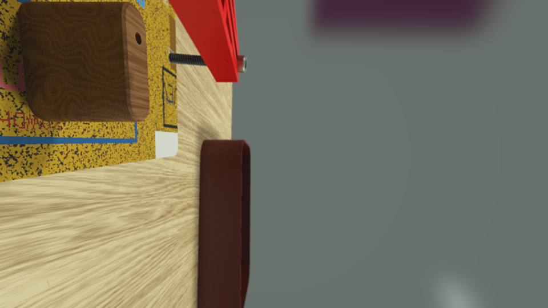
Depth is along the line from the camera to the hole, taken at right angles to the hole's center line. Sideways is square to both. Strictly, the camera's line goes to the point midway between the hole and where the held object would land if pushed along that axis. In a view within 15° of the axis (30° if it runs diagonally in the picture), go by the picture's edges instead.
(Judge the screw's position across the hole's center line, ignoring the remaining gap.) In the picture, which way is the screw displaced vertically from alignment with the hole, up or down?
Down
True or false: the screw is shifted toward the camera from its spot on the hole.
True
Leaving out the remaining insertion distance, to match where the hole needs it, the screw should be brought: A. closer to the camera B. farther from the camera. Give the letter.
B
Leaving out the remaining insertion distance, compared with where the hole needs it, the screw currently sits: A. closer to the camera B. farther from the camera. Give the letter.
A
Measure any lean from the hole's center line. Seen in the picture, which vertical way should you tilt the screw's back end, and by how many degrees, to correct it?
Up, 4°
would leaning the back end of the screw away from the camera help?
yes
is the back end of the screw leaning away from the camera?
no
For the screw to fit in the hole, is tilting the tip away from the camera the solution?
No
